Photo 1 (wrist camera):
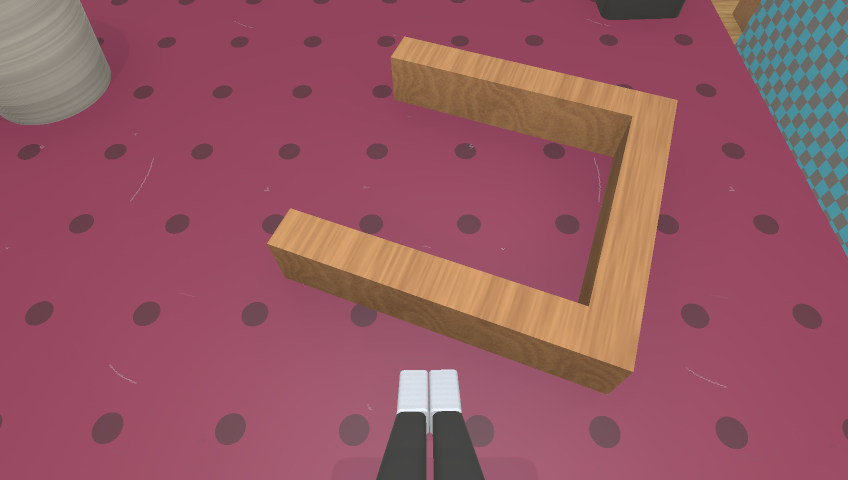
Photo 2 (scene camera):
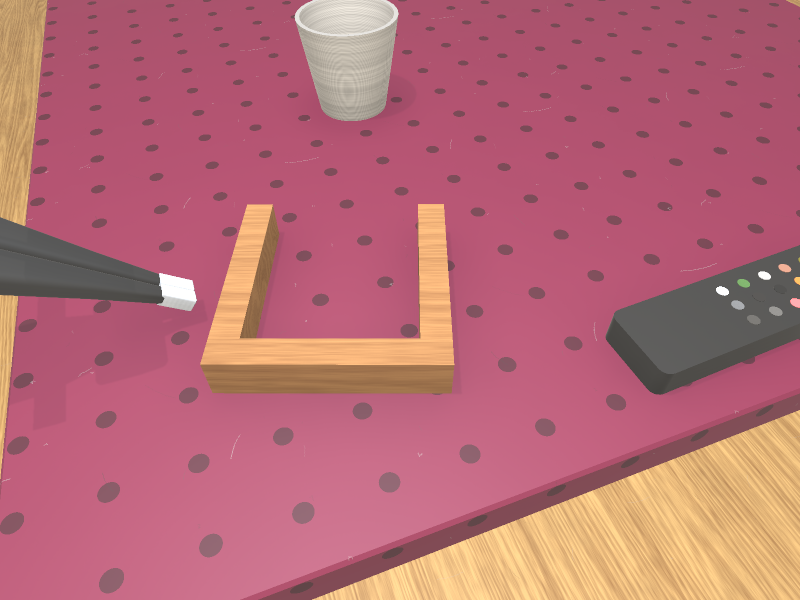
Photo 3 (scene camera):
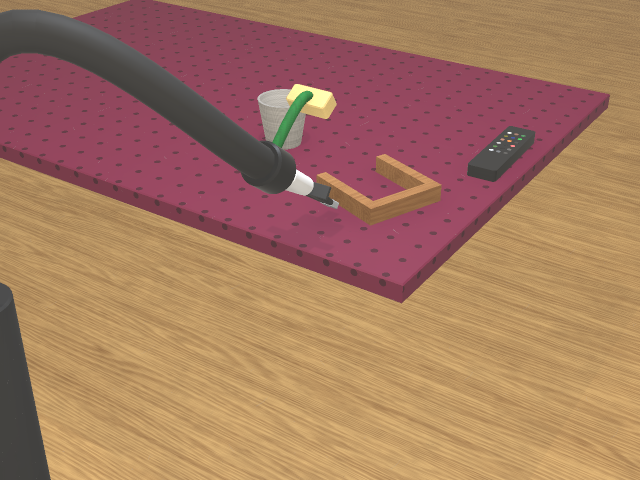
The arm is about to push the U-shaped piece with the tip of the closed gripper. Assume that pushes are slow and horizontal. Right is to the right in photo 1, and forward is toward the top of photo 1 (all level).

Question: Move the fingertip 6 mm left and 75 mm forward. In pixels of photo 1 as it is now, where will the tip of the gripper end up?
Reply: [413, 201]

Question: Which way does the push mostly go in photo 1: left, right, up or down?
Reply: up

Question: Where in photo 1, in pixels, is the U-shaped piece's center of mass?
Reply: [523, 195]

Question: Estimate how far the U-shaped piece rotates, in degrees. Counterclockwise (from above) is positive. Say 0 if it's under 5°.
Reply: -21

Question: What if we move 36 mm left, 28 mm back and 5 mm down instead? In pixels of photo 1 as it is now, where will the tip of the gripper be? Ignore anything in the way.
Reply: [312, 475]

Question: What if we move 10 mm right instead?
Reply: [459, 379]
